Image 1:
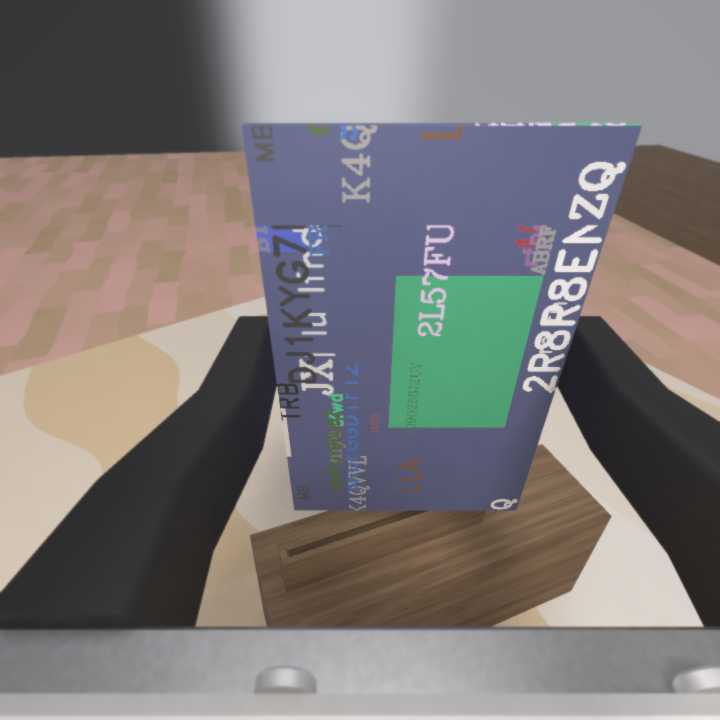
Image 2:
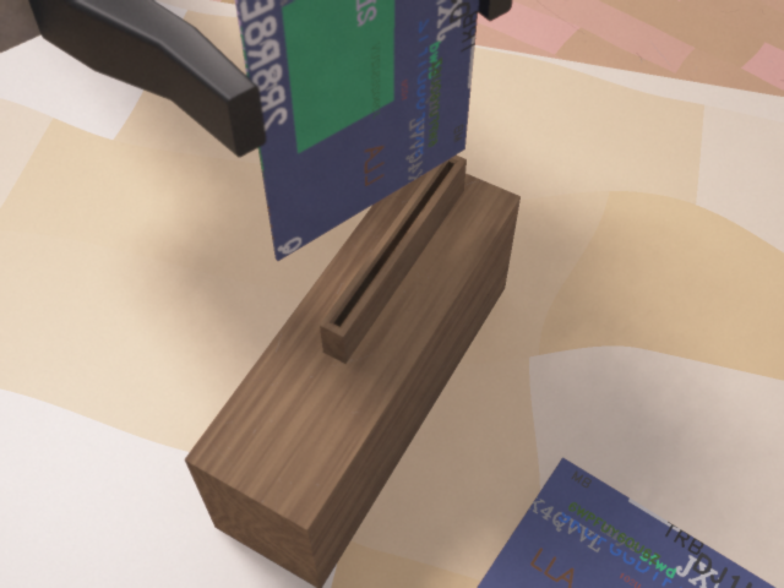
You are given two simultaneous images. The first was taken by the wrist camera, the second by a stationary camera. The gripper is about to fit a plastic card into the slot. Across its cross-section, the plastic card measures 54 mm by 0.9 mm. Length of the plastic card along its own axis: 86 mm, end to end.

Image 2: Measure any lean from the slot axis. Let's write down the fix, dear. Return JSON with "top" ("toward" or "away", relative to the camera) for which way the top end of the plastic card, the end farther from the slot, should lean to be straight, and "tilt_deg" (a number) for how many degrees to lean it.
{"top": "toward", "tilt_deg": 2}
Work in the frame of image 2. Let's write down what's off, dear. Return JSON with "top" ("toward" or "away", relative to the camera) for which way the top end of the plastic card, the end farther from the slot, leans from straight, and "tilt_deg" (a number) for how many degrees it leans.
{"top": "away", "tilt_deg": 2}
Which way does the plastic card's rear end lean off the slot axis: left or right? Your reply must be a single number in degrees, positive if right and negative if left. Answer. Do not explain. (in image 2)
0
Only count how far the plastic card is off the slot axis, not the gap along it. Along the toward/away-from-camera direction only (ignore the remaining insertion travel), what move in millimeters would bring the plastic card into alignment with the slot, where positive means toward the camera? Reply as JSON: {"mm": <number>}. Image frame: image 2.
{"mm": 2}
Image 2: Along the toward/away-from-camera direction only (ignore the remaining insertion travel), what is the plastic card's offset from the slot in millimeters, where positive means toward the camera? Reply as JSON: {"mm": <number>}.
{"mm": -2}
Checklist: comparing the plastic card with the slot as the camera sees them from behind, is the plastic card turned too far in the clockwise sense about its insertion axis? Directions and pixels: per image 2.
Yes
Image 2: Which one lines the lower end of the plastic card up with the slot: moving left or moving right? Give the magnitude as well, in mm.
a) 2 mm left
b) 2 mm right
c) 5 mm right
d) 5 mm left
c
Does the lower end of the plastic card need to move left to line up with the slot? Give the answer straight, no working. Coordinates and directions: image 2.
no
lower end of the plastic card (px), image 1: [405, 509]
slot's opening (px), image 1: [389, 518]
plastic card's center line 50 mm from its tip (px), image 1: [420, 341]
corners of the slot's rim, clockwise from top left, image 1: [290, 547], [474, 487], [477, 492], [292, 554]
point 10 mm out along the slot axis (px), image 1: [392, 493]
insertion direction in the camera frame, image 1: [-0.03, 0.81, 0.58]
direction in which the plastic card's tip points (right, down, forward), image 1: [0.00, 0.80, 0.60]
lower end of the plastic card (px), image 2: [374, 202]
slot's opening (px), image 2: [397, 237]
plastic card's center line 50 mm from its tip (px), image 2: [371, 24]
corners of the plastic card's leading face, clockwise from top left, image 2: [280, 256], [458, 150], [460, 152], [283, 259]
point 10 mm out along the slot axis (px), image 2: [397, 211]
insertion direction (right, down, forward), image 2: [0.02, 0.55, 0.84]
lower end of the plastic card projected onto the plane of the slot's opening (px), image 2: [375, 230]
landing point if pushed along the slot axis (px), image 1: [401, 534]
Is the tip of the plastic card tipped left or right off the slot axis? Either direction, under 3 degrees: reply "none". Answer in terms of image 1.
none
